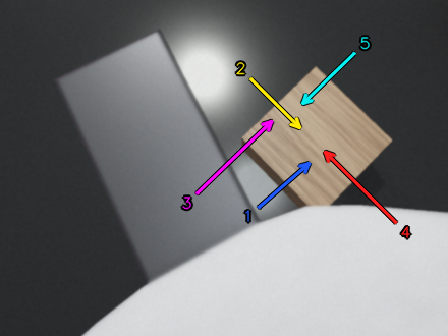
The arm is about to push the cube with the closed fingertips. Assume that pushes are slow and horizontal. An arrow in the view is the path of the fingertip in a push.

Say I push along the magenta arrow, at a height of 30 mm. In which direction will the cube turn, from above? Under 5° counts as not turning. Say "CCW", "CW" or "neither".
CW
